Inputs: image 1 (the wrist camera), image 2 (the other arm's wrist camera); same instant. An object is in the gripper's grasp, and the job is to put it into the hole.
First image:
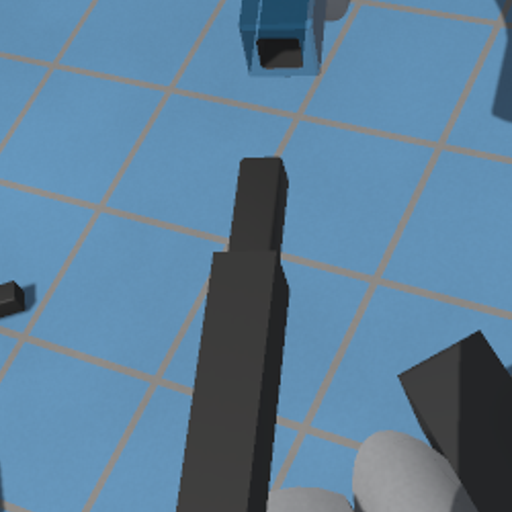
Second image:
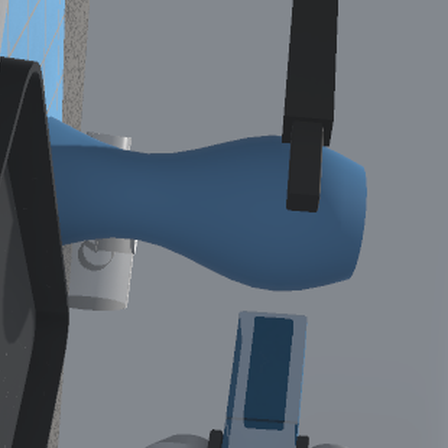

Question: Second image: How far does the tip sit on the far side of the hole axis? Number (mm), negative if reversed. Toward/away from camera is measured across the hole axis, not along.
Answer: -0.4
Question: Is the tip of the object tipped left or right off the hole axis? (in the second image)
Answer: Right
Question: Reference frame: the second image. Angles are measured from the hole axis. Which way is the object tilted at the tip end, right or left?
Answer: Right
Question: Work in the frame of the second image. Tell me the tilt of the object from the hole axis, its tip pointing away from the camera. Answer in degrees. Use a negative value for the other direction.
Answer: -1
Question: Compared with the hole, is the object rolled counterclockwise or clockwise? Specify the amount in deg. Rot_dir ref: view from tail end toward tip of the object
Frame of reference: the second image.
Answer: Counterclockwise, 3 deg
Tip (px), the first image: [265, 170]
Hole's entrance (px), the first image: [279, 53]
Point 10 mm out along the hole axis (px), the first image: [271, 123]
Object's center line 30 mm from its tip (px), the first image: [230, 443]
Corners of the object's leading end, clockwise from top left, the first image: [239, 157], [281, 155], [289, 182], [248, 183]
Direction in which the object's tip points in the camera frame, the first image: [0.08, -0.86, 0.50]
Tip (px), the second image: [302, 203]
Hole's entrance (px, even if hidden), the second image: [274, 326]
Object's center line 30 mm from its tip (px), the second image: [312, 38]
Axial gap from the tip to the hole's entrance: 17.8 mm
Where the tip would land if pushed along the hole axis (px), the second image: [291, 326]
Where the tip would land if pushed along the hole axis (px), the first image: [280, 39]
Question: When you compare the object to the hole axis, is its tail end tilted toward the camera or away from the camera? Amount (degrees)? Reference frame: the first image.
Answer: Away, 2 deg
